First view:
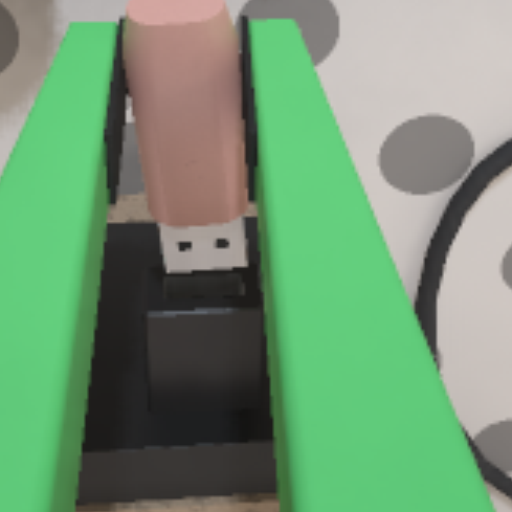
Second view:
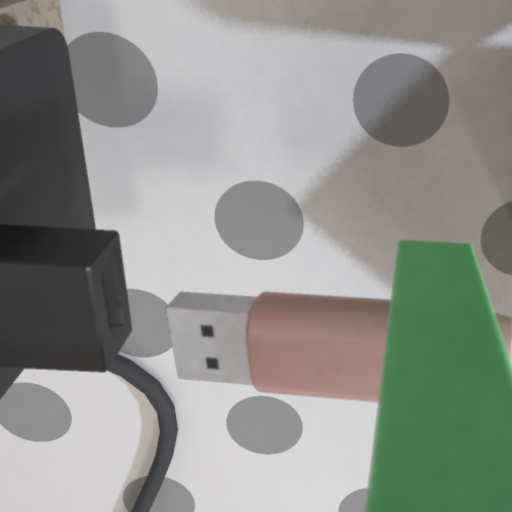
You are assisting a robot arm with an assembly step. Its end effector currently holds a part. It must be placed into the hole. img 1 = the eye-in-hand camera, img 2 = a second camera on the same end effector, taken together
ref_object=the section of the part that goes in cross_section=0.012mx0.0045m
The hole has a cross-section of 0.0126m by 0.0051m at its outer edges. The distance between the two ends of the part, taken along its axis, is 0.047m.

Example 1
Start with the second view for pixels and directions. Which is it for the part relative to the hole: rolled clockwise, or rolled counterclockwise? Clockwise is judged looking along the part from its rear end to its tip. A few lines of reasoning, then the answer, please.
Across its tip, its midline runs from x=171, y=298 to x=184, y=370
Matched to the hole, that would run from x=171, y=299 to x=184, y=369
So it's rolled about 2° clockwise
=> clockwise
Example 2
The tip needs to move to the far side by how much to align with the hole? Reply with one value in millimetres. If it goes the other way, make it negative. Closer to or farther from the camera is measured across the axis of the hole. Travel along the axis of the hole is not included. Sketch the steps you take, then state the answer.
The second view: tip at x=178, y=335, hole at x=113, y=301
The first view: tip at x=206, y=258, hole at x=202, y=286
Let g be the gap along the axis, d the offset away from the second view's camera, and s the offset downward in the second view
s ≈ 4.4 mm
In the second view it looks 9.0 mm out along the axis: 0.93 g + 0.36 d - 0.01 s = 9.0
In the first view it looks 0.6 mm across the axis (right is positive): 0.55 d + 0.83 s = 0.6
Solving: g = 11.9 mm, d = -5.5 mm
=> +5.5
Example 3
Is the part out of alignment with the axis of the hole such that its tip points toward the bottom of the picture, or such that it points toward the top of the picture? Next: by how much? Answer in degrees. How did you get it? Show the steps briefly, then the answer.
Tip at x=178, y=335
20 mm back along its center line: x=315, y=345
If it were straight, that would be at x=319, y=342
The difference has a component of 3.0 px toward the bottom of the picture
At about 7.29 px/mm, that's 3.0 / 7.29 = 0.4 mm
Its rear end leans asin(0.4 / 20) = 1° that way, so its tip points toward the top of the picture
=> 1° up
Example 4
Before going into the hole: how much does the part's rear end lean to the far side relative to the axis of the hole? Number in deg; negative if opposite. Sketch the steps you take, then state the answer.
If it were straight, the part would be seen about 74° from end-on
It's seen about 64° from end-on
Its rear end leans 74 - 64 = 10° to the near side, so its tip points to the far side
=> -10
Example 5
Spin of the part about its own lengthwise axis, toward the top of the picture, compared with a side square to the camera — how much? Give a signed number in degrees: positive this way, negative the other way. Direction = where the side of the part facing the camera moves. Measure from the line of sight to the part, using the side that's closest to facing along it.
-35
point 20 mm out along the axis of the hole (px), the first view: x=201, y=184
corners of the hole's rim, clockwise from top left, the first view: x=162, y=277, x=241, y=273, x=243, y=295, x=163, y=299
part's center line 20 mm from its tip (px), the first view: x=194, y=161
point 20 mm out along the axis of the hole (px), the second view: x=246, y=307
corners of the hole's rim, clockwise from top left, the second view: x=114, y=256, x=124, y=326, x=111, y=345, x=100, y=273
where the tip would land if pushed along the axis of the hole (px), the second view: x=93, y=331
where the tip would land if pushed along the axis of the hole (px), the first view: x=207, y=318
